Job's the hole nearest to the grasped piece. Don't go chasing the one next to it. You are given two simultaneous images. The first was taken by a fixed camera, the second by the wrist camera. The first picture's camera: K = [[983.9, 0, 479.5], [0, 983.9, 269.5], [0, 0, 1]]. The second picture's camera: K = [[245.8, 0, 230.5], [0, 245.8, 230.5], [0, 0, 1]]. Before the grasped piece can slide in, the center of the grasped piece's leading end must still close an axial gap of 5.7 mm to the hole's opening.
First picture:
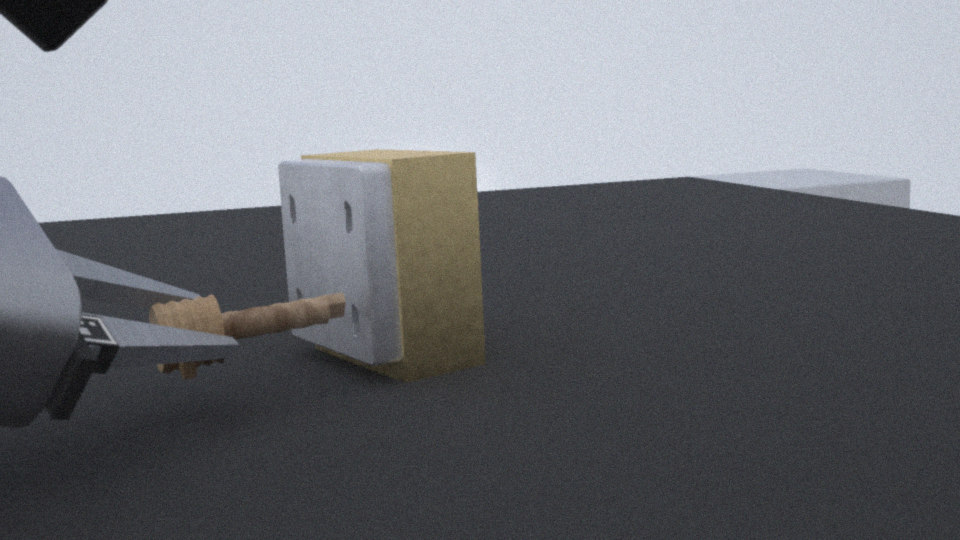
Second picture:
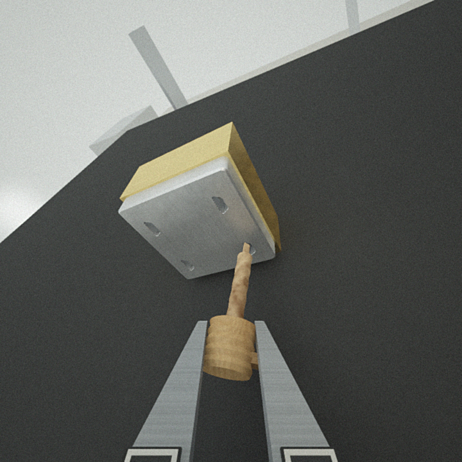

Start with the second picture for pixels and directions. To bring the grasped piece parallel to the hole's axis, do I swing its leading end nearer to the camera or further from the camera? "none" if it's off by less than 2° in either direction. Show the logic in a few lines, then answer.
If it were straight, the grasped piece would be seen about 49° from end-on
It's seen about 54° from end-on
Its rear end leans 54 - 49 = 5° further from the camera, so its leading end points nearer to the camera
So: Further
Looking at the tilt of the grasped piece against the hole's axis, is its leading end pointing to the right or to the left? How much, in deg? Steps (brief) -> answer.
Leading end at [246, 248]
50 mm back along its center line: [233, 323]
If it were straight, that would be at [244, 321]
The difference has a component of 11.1 px to the left
At about 1.91 px/mm, that's 11.1 / 1.91 = 5.8 mm
Its rear end leans asin(5.8 / 50) = 7° that way, so its leading end points to the right
So: Right, 7°
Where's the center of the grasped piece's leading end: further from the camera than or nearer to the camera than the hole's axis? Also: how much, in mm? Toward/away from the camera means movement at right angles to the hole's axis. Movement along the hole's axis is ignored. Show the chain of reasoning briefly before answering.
The second picture: leading end at [246, 248], hole at [249, 248]
The first picture: leading end at [343, 306], hole at [355, 320]
Let g be the gap along the axis, d the offset away from the second picture's camera, and s the offset to the right in the second picture
s ≈ -2.0 mm
In the second picture it looks -0.2 mm out along the axis: 0.75 g + 0.66 d + 0.01 s = -0.2
In the first picture it looks -6.5 mm across the axis (down is positive): 0.78 d + 0.62 s = -6.5
Solving: g = 5.7 mm, d = -6.7 mm
So: Nearer, 6.7 mm
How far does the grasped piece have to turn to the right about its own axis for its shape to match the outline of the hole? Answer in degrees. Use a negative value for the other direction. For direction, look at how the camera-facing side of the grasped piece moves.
-29
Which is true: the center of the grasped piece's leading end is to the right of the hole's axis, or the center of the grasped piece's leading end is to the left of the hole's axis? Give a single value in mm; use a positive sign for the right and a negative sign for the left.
-2.0
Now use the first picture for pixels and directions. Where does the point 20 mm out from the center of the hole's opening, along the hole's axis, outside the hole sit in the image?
[311, 328]
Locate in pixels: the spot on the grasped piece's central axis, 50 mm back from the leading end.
[220, 328]
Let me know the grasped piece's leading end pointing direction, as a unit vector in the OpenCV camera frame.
[0.88, -0.15, 0.45]
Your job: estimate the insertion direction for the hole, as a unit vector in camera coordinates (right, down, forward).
[0.80, -0.14, 0.58]
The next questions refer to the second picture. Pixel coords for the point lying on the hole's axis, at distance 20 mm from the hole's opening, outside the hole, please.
[249, 272]
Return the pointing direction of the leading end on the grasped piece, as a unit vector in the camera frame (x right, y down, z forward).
[0.18, -0.75, 0.63]
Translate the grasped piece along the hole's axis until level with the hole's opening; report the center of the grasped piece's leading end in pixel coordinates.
[246, 241]
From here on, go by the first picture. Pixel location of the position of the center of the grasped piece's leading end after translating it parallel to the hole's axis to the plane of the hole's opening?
[355, 304]
